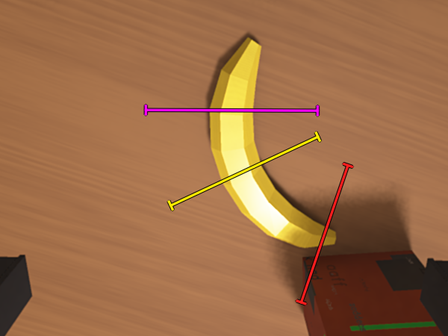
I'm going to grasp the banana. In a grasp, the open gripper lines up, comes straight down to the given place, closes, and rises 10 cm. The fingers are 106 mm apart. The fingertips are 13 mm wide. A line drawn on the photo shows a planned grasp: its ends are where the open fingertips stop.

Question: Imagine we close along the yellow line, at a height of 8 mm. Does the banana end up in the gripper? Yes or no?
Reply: Yes
